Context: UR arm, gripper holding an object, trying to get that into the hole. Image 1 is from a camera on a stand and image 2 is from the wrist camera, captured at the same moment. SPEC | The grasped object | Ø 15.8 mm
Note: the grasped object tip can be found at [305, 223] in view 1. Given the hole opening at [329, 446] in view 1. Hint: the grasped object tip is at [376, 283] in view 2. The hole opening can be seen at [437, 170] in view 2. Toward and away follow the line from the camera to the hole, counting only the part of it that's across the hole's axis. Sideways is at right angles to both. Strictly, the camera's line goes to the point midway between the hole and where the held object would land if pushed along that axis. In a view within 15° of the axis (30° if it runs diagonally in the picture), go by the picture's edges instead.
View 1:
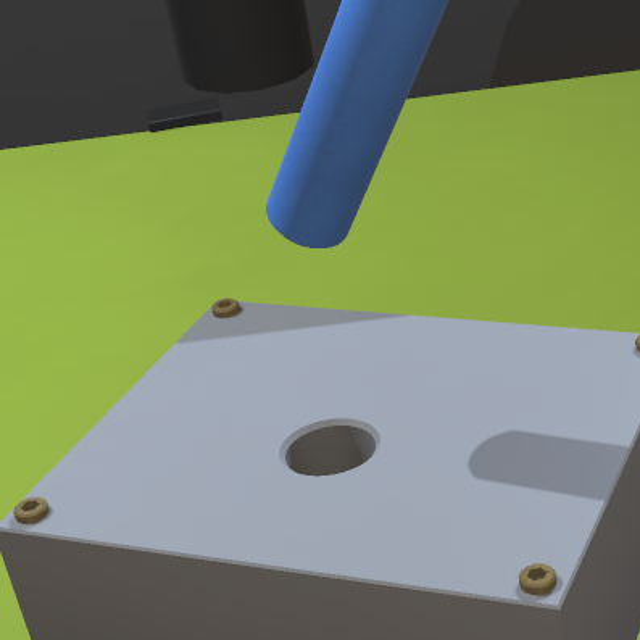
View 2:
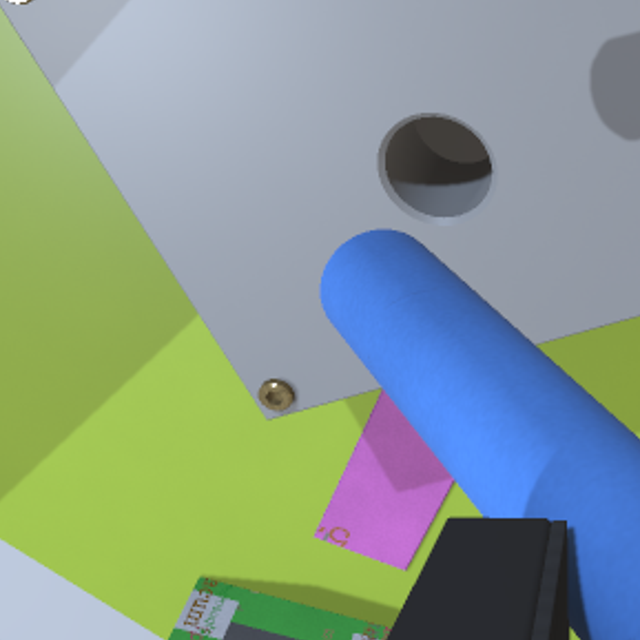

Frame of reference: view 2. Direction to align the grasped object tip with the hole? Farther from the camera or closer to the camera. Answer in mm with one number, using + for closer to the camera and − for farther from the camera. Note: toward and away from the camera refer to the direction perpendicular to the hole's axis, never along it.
-4
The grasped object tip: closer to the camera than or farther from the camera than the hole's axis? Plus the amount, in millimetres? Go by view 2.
4 mm closer
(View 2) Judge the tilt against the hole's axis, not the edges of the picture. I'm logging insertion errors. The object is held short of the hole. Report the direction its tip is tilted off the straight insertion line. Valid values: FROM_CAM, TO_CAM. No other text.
FROM_CAM
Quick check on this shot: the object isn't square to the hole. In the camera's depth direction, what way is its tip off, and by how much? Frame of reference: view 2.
Away from the camera, 20°
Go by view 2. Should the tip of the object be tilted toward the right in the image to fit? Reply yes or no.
yes
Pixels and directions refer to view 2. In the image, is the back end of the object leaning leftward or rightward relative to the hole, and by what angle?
Rightward, 24°
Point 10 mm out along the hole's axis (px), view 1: [321, 404]
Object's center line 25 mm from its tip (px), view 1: [346, 121]
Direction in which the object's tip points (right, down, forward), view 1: [-0.38, 0.64, 0.67]
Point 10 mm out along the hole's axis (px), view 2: [427, 194]
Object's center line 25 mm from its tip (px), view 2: [444, 355]
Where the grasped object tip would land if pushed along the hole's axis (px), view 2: [438, 148]
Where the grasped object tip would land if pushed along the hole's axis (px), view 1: [345, 437]
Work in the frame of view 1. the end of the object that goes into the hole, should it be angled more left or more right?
right
